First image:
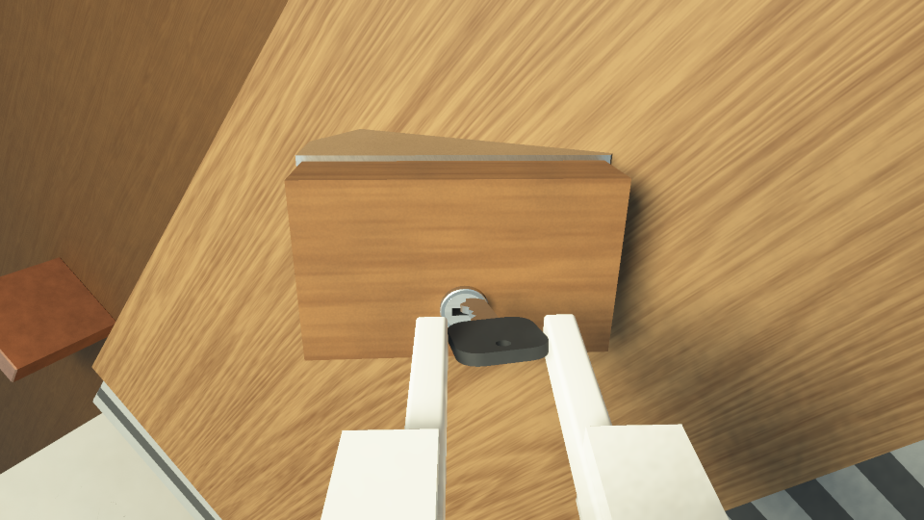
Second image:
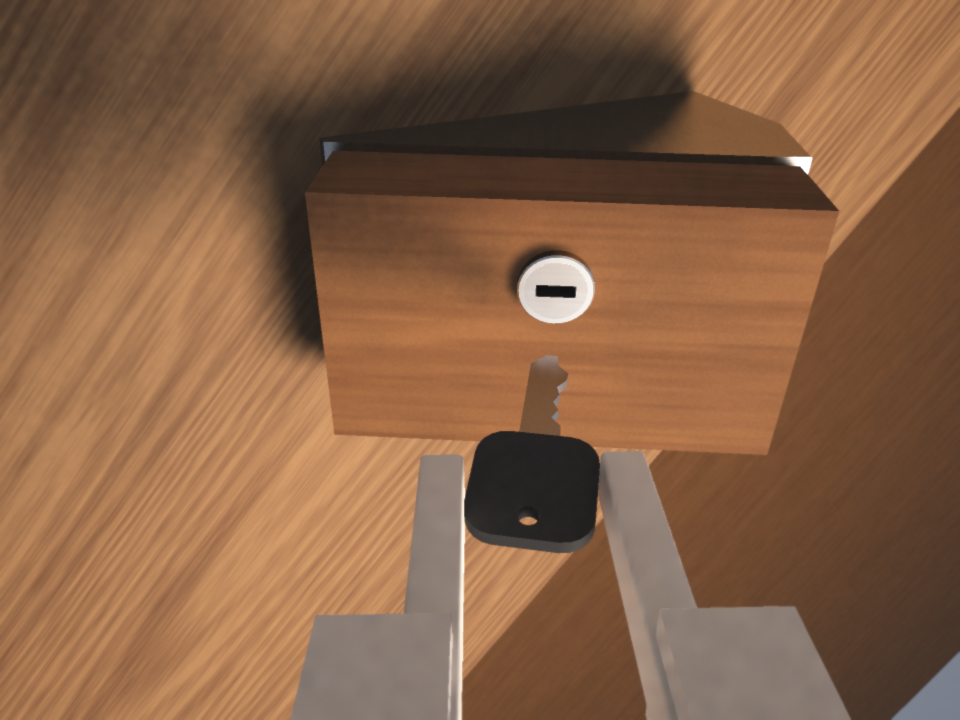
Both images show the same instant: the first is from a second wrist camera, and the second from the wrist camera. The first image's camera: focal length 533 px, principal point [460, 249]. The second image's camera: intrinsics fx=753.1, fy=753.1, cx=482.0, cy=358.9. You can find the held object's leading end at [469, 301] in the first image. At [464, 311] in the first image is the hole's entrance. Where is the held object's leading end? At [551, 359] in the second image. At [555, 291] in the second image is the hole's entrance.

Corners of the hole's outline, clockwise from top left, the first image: [451, 308], [477, 307], [477, 315], [451, 315]
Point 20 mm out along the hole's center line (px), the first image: [469, 341]

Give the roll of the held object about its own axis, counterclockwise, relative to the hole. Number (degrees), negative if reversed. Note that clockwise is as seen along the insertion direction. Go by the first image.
1.9

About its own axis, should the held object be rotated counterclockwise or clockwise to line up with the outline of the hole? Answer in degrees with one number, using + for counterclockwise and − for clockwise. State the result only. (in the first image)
-1.9
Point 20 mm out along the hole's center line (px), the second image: [558, 337]
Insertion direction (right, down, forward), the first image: [-0.07, -0.37, 0.92]
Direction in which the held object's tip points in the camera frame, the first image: [-0.18, -0.19, 0.96]
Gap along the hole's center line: 12 mm

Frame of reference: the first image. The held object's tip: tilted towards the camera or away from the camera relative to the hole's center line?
Away

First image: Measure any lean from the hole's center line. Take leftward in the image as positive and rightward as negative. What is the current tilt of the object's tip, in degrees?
8.1°

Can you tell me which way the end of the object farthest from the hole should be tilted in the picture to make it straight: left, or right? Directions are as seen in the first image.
Left
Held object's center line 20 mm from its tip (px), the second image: [541, 427]

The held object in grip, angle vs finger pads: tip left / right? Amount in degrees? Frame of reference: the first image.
10.3° left
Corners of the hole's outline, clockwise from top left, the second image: [535, 284], [576, 286], [575, 298], [535, 296]

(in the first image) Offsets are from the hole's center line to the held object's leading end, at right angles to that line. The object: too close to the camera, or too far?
Too close

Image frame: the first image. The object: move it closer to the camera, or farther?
Farther
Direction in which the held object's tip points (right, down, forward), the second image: [0.16, -0.69, 0.70]
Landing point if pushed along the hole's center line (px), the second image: [550, 330]
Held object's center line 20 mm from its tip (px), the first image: [483, 321]
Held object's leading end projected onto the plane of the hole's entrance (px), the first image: [466, 285]

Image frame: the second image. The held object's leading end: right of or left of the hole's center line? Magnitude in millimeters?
2 mm left

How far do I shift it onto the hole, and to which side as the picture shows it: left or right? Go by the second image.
2 mm to the right

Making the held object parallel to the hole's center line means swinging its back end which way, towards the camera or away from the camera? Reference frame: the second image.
Towards
